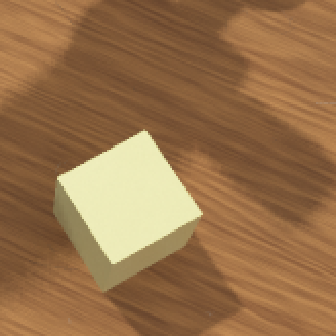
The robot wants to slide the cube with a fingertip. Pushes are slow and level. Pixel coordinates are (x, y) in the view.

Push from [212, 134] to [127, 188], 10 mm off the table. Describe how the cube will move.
It slides, and turns counterclockwise by about 25° (seen from above).
